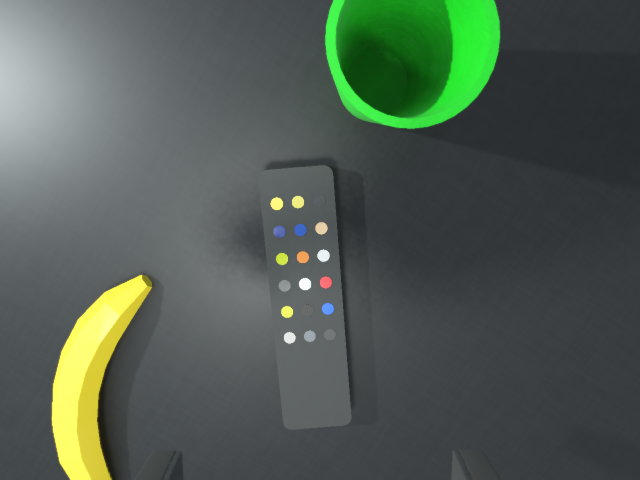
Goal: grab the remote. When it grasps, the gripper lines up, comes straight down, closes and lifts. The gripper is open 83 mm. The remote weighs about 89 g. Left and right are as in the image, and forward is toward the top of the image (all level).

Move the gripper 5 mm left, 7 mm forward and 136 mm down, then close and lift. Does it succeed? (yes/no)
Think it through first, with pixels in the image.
Open fingertips: (236, 310) and (380, 310)
Their height above the table: 22 mm
Way in: clear.
Between the pads: nothing. They close 4 mm short of it.
Answer: no
